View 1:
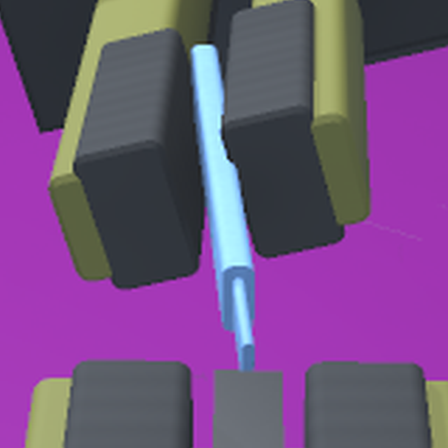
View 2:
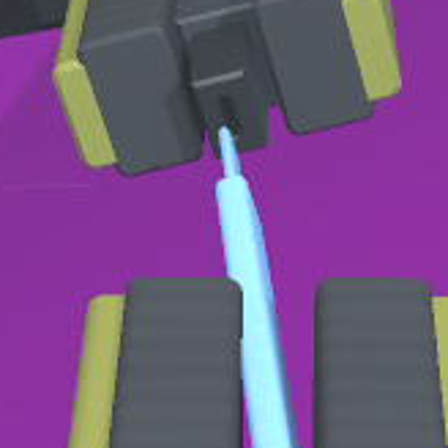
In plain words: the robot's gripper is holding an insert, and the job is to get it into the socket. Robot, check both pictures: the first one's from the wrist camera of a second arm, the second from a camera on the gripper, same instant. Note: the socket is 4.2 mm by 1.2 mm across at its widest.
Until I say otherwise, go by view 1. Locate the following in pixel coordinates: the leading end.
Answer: (248, 364)

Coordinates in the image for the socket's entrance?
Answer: (248, 410)

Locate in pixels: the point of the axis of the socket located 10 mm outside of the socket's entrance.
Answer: (248, 332)

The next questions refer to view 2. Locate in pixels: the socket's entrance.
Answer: (229, 117)

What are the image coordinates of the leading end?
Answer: (228, 146)

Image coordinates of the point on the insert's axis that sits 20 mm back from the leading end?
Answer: (249, 275)

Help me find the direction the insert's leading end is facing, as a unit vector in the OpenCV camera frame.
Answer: [-0.12, -0.52, 0.85]

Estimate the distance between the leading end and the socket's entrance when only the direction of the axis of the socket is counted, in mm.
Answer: 5.7

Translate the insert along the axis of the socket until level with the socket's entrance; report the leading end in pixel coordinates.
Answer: (229, 116)

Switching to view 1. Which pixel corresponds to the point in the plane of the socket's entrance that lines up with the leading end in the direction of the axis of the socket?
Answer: (247, 409)

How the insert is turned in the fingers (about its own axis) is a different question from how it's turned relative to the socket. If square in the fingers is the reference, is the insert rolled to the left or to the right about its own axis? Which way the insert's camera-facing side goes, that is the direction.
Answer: right

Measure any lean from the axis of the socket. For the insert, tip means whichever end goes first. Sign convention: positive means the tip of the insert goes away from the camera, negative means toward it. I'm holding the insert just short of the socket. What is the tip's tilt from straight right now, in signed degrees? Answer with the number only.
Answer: -4

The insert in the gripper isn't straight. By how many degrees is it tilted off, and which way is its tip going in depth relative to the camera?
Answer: 4°, tip toward the camera

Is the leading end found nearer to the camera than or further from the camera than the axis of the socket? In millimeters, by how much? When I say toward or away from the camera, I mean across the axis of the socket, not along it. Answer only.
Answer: 0.0 mm

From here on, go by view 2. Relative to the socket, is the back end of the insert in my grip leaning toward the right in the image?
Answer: Yes

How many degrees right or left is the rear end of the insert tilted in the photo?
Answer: 6° right.
